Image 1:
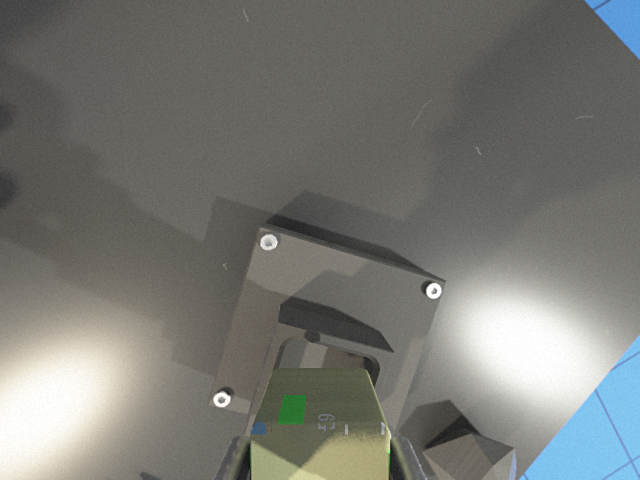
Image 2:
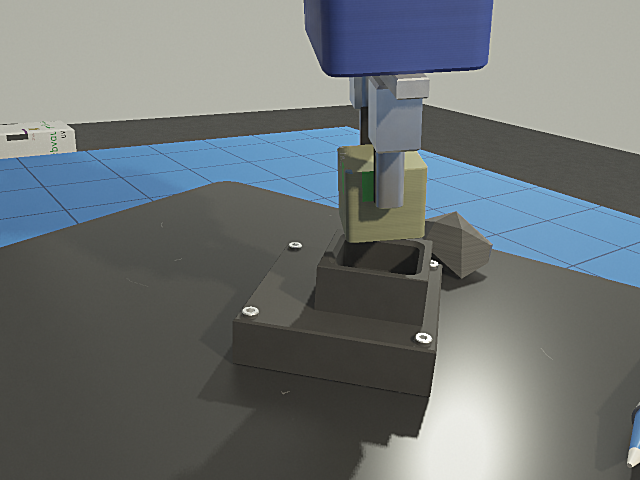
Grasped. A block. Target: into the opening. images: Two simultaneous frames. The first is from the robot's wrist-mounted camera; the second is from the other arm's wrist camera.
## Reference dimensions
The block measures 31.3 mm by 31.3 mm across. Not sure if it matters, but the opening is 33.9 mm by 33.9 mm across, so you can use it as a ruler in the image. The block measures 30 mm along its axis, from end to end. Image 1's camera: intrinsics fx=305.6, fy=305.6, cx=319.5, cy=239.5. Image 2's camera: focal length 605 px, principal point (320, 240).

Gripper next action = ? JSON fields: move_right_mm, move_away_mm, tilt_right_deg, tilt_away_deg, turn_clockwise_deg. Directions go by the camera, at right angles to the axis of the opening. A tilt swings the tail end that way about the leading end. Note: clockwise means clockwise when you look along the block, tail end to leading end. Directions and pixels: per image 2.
{"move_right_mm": 0.8, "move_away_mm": 1.2, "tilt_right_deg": 5, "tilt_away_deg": 6, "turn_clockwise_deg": 17}
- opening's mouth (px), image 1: (319, 394)
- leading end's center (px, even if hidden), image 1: (320, 416)
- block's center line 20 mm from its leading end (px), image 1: (320, 461)
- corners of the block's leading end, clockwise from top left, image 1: (272, 368), (367, 368), (367, 463), (272, 463)
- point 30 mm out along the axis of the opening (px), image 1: (329, 461)
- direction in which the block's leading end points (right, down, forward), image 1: [0.00, 0.00, 1.00]
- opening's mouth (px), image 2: (378, 252)
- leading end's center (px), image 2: (379, 223)
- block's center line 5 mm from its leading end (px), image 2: (379, 213)
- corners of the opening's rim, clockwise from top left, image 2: (346, 233), (421, 243), (416, 274), (332, 262)
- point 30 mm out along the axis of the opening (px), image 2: (385, 184)
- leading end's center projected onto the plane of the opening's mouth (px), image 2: (376, 253)
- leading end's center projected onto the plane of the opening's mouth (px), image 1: (316, 391)
